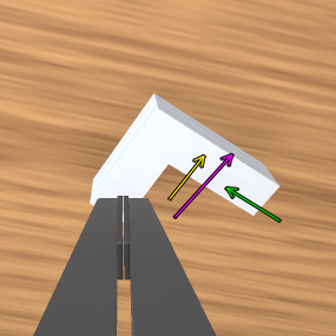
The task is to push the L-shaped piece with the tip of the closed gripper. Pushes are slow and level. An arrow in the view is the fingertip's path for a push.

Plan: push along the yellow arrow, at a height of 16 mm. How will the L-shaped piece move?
It slides, and turns counterclockwise by about 20° (seen from above).
